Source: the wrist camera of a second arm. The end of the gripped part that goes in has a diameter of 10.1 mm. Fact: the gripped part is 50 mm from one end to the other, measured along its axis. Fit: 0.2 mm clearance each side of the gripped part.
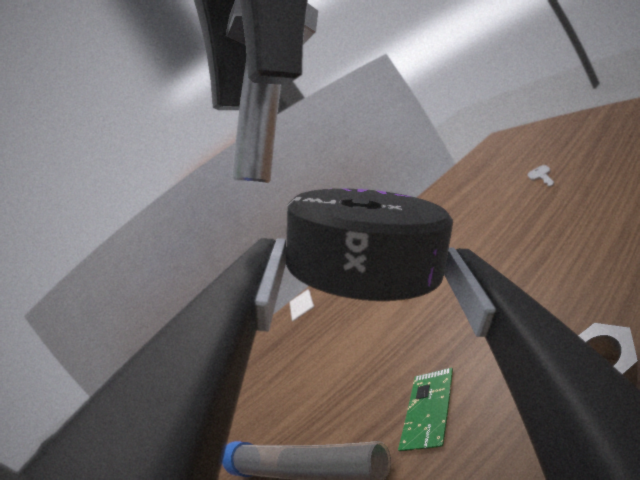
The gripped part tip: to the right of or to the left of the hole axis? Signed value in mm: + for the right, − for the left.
-27.6
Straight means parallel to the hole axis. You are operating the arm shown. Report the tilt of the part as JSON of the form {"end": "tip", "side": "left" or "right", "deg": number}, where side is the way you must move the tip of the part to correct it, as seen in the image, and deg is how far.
{"end": "tip", "side": "right", "deg": 2}
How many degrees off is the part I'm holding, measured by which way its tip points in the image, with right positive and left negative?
-2°
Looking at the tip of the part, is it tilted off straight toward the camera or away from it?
Toward
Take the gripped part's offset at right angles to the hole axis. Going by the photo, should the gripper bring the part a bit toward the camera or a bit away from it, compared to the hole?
A bit toward the camera, 6.4 mm.
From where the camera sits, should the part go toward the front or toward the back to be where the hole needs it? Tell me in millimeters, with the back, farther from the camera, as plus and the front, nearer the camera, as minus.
-6.4 mm
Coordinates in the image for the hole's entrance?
x=361, y=203
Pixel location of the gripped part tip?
x=250, y=182
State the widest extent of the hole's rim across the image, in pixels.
44
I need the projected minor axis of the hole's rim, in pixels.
9
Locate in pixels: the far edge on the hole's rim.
x=358, y=199
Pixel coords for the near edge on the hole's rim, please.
x=364, y=208
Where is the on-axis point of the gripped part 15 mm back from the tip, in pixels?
x=256, y=125
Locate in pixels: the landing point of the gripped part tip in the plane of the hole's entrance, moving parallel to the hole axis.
x=250, y=193
